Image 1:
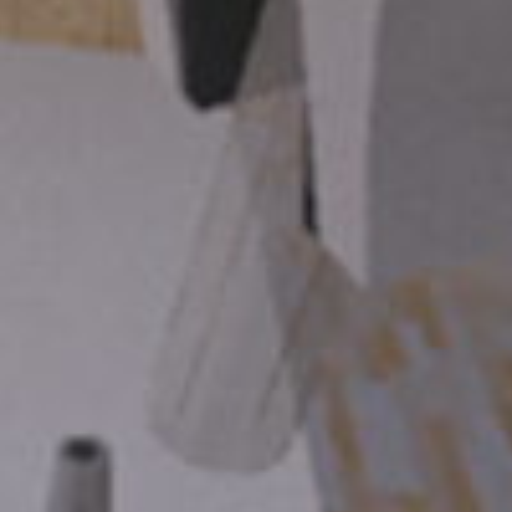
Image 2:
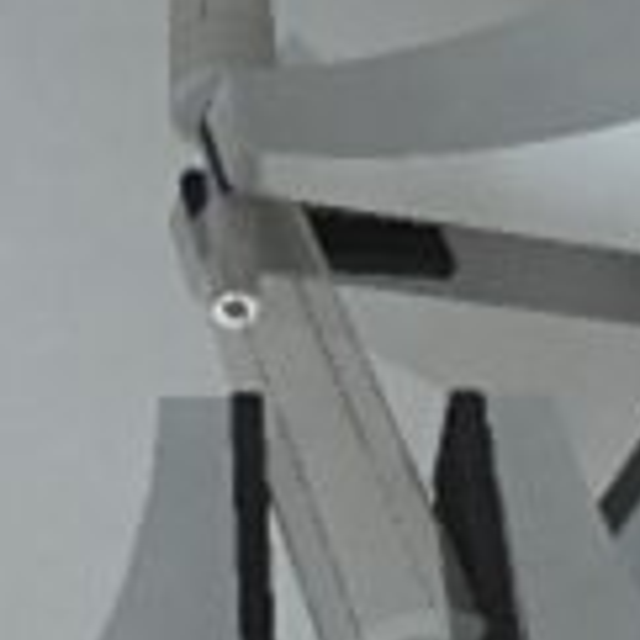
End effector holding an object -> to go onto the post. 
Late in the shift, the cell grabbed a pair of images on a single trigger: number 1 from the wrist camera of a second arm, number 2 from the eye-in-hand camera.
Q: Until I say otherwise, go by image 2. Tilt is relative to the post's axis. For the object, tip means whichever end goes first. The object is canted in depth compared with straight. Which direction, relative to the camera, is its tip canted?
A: Away from the camera
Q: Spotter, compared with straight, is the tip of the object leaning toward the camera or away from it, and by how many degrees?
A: Away from the camera, 2°
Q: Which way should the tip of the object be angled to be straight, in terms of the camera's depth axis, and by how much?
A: Toward the camera, 2°
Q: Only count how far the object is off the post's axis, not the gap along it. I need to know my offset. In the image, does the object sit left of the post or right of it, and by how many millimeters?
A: Right of it, 1.1 mm
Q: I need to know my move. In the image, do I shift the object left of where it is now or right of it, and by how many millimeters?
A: Left of it, 1.1 mm
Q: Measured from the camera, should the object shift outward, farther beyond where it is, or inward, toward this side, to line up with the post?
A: Outward
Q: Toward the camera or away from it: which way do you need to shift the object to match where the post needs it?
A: Away
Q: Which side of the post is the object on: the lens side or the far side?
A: the lens side
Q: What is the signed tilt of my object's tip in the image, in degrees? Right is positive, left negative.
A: -11°
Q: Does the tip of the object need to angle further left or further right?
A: Further right
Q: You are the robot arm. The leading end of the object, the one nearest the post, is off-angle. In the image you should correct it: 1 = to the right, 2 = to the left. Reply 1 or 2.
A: 1
